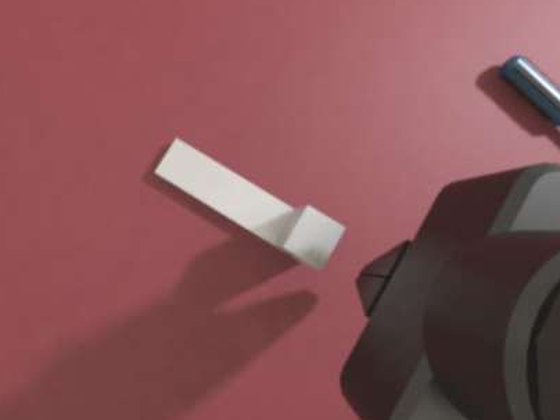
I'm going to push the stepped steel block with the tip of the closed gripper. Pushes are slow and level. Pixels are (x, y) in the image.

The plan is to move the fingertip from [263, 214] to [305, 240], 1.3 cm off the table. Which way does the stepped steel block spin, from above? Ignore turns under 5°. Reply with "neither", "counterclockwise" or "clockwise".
neither
